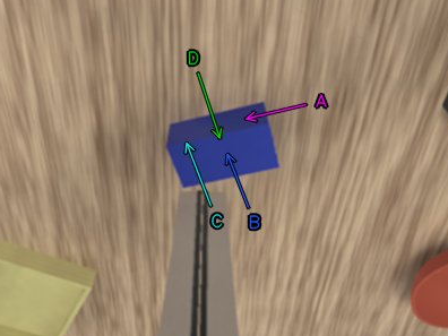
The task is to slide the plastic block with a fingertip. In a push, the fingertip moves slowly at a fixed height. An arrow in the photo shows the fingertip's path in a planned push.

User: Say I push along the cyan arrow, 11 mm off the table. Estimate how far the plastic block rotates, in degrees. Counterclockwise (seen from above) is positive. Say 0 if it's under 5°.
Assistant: -35
